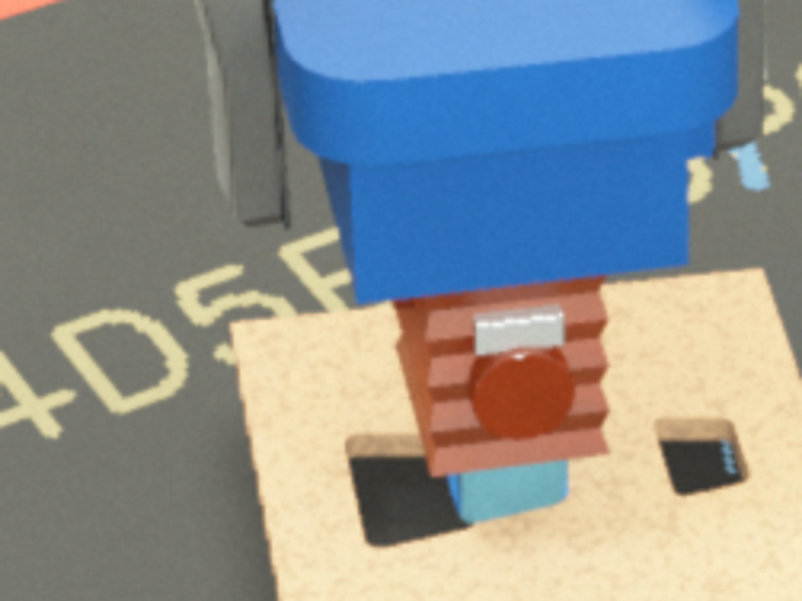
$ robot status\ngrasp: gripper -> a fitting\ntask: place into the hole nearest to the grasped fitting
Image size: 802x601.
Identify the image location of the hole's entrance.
[412, 485]

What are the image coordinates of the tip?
[503, 470]

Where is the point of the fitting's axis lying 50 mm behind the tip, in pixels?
[490, 84]

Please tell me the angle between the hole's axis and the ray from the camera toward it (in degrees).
48°

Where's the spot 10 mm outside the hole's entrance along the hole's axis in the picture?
[411, 418]

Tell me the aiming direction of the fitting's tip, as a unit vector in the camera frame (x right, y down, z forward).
[0.00, 0.79, 0.61]

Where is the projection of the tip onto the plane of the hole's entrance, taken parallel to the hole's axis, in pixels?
[502, 483]

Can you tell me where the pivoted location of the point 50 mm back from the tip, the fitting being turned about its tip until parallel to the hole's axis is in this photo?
[505, 111]

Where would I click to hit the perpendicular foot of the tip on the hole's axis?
[412, 471]

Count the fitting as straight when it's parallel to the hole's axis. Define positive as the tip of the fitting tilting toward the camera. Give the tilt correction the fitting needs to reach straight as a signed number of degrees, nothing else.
-6

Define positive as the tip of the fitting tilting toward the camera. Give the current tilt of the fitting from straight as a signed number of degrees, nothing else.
6

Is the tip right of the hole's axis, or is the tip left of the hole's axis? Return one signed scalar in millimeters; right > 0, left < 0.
10.2

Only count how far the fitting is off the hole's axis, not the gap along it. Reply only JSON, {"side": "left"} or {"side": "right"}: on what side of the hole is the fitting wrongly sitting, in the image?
{"side": "right"}

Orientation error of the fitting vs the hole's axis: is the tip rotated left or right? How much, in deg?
right, 2°

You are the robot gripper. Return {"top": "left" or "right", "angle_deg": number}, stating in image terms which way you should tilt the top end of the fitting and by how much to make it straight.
{"top": "right", "angle_deg": 2}
